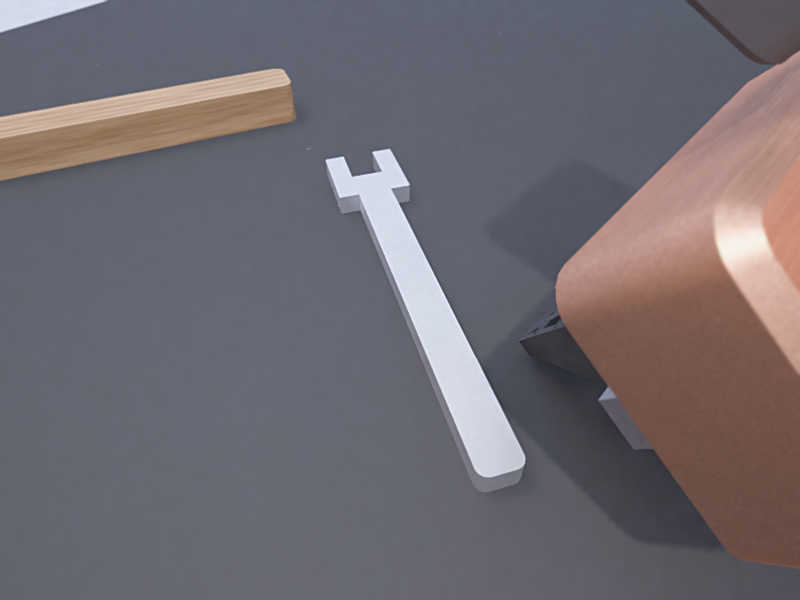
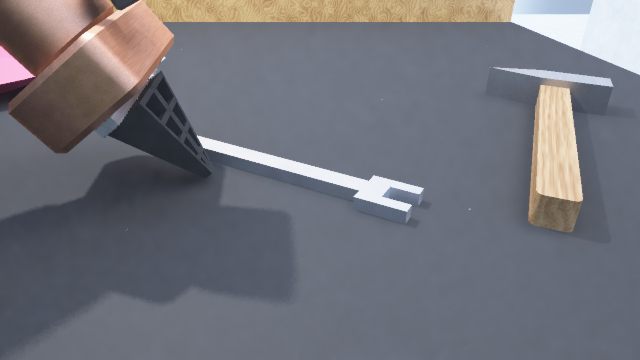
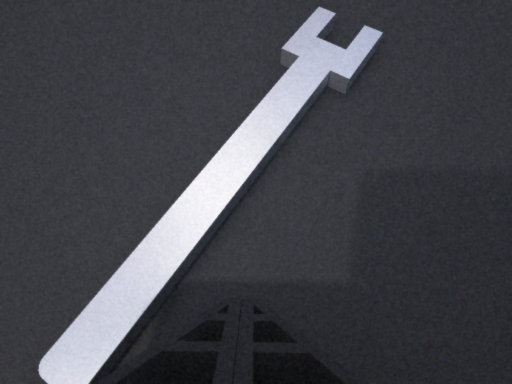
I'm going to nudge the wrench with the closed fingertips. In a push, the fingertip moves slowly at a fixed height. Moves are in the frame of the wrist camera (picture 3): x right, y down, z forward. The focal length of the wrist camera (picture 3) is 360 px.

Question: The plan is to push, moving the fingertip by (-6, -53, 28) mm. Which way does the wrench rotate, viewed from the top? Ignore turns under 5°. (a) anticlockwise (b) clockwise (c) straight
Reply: b

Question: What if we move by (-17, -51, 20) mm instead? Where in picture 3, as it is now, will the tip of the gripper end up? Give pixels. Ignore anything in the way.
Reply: (192, 133)

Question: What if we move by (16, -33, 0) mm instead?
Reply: (300, 187)
